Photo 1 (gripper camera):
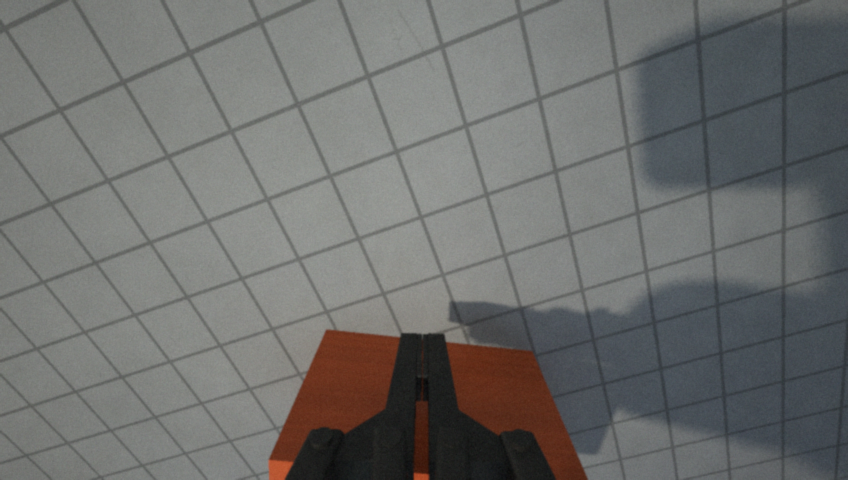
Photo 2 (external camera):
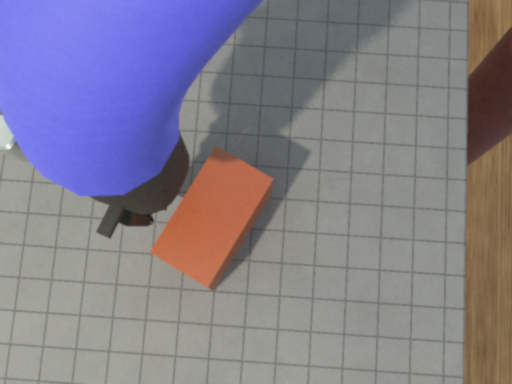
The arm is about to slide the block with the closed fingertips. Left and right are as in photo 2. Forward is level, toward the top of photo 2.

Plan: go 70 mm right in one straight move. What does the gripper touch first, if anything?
The block
